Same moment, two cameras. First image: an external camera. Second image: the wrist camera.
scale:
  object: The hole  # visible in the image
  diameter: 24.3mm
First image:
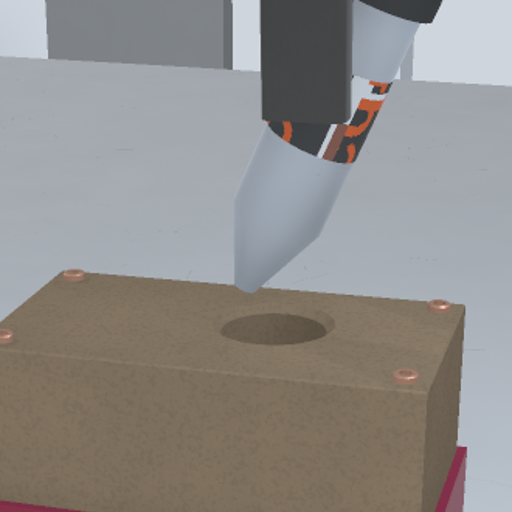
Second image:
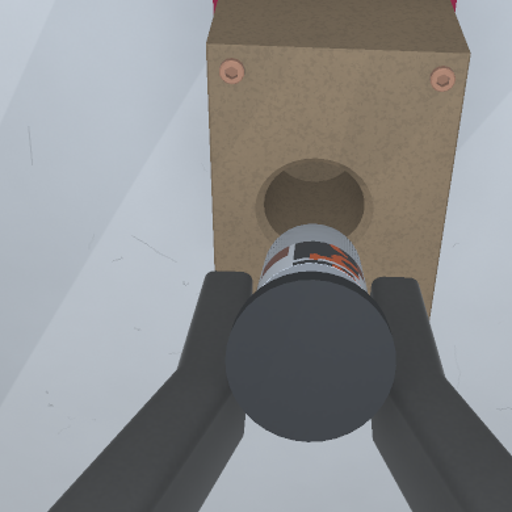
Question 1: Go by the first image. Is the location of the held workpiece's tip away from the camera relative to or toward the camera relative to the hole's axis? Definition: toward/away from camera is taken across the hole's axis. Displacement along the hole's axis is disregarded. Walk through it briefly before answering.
The first image: tip at [244, 286], hole at [273, 323]
The second image: tip at [313, 253], hole at [314, 210]
Let g be the gap along the axis, d the offset away from the first image's camera, and s the offset to the right in the first image
s ≈ -6.7 mm
In the first image it looks 8.3 mm out along the axis: 0.94 g + 0.34 d = 8.3
In the second image it looks -0.3 mm across the axis (right is positive): -0.98 d - 0.22 s = -0.3
Solving: g = 8.2 mm, d = 1.8 mm
=> Away
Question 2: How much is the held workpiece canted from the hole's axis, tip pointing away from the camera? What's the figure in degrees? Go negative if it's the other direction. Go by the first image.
+5
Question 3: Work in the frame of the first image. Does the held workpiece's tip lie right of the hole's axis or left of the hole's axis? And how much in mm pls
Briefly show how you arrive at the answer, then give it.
Tip at [244, 286], hole at [273, 323]
Gap along the axis ≈ 8.2 mm
Pushed straight in, it lands at [244, 320]
Its miss has a component of 29.1 px left
Scale that way ≈ 4.35 px/mm
Offset = 29.1 / 4.35 = 6.7 mm
=> Left, 6.7 mm
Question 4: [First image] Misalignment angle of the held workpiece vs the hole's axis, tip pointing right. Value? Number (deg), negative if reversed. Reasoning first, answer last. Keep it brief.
Tip at [244, 286]
50 mm back along its center line: [335, 88]
If it were straight, that would be at [244, 66]
The difference has a component of 90.1 px right
At about 4.67 px/mm, that's 90.1 / 4.67 = 19.3 mm
Its back end leans asin(19.3 / 50) = 23° that way, so its tip points left
=> -23
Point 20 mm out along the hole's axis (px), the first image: [274, 239]
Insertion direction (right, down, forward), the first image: [0.02, 0.92, 0.40]
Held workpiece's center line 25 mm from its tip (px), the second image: [312, 278]
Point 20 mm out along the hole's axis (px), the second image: [314, 259]
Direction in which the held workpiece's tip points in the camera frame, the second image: [0.00, -0.22, 0.98]
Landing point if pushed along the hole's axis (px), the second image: [313, 234]
